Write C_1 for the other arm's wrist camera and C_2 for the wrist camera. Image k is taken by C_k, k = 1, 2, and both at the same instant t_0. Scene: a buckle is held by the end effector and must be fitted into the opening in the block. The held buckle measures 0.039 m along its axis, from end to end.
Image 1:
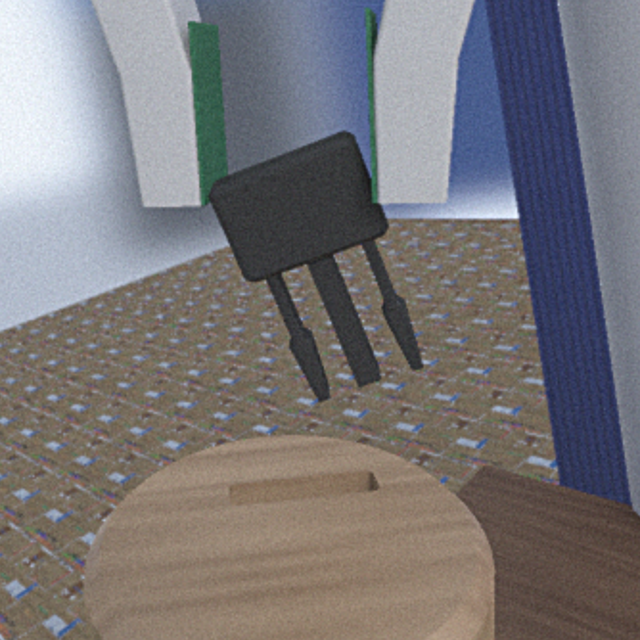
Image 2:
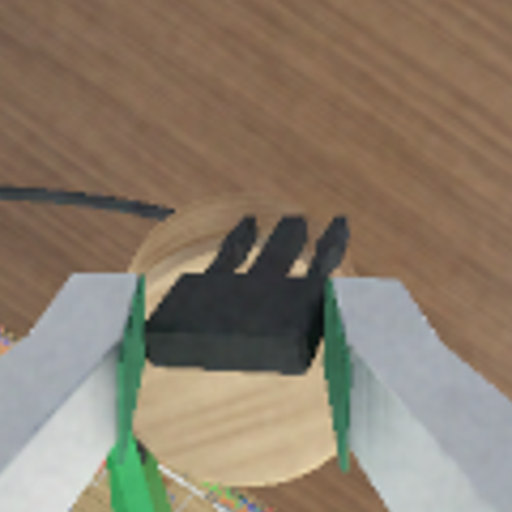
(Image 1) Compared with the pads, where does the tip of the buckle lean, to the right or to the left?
Right
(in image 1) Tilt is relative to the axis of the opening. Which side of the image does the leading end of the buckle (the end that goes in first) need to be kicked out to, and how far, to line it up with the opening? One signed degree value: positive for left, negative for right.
20°
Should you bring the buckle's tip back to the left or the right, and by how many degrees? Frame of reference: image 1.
The left, 20°
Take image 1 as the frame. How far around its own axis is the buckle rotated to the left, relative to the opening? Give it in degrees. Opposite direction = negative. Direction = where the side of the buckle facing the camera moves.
12
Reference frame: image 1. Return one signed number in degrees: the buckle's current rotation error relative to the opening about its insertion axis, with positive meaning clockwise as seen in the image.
12
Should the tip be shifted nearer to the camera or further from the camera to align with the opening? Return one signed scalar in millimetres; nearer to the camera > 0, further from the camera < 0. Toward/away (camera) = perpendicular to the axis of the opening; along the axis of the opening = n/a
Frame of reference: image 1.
19
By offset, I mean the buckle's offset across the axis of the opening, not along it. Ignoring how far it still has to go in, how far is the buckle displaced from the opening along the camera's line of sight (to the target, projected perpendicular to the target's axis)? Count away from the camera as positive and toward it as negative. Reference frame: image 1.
+19 mm
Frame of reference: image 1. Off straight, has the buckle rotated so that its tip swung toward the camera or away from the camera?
Away from the camera
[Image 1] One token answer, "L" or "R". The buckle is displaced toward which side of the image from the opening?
R
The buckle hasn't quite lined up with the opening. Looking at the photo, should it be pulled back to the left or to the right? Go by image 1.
It should be pulled back to the left.
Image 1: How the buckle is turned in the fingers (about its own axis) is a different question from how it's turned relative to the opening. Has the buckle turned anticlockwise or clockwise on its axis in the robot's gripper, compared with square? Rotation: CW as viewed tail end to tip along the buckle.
Anticlockwise
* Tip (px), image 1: [369, 378]
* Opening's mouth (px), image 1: [304, 487]
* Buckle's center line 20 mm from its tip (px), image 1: [324, 269]
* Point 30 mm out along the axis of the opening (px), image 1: [298, 271]
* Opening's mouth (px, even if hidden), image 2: [248, 324]
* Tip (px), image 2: [296, 226]
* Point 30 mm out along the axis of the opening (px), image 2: [254, 402]
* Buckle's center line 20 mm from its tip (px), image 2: [261, 283]
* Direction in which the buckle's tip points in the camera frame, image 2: [0.33, -0.38, 0.86]
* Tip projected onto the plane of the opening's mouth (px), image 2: [293, 214]
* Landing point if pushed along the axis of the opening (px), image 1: [370, 420]
